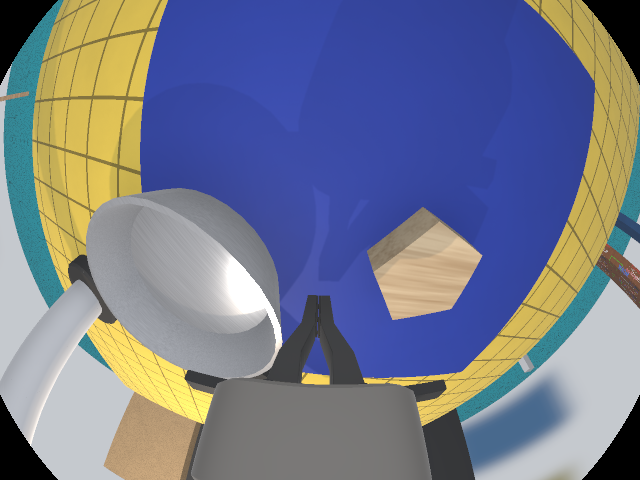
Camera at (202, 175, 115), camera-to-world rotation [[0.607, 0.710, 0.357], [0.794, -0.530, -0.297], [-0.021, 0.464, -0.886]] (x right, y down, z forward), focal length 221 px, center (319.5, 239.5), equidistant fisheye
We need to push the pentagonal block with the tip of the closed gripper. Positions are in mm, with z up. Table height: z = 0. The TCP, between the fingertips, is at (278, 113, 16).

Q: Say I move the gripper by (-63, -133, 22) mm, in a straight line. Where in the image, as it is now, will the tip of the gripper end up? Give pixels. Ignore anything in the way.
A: (143, 333)

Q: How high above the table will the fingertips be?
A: 39 mm

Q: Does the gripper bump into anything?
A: Yes.

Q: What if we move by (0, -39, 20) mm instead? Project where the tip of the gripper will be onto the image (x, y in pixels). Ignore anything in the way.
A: (268, 351)
